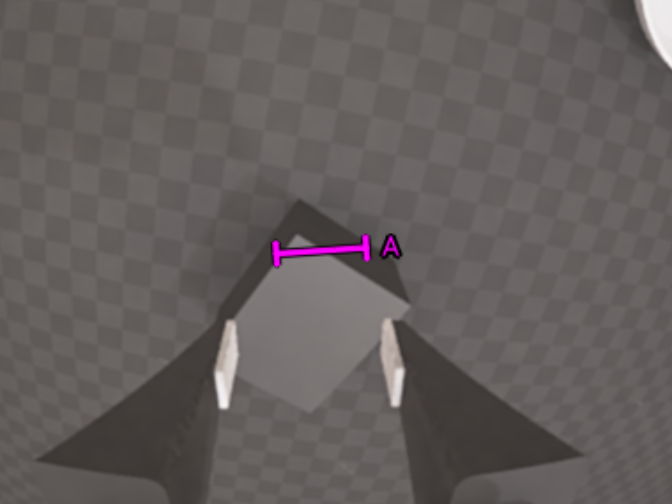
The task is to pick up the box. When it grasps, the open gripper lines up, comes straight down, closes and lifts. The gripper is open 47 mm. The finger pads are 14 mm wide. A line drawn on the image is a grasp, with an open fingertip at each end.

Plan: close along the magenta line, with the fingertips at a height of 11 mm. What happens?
A finger hits the box on the way in.
